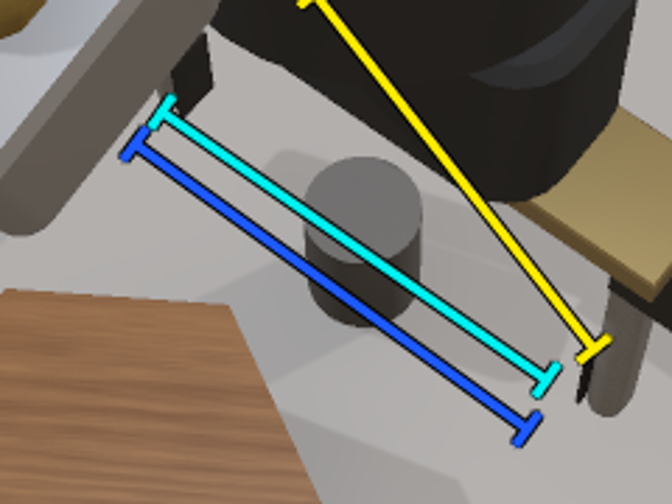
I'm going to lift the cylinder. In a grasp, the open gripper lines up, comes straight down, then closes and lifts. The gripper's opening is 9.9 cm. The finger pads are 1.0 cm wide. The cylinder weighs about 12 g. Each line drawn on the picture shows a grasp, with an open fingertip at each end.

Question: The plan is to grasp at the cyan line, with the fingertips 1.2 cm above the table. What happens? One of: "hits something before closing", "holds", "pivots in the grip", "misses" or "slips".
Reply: holds
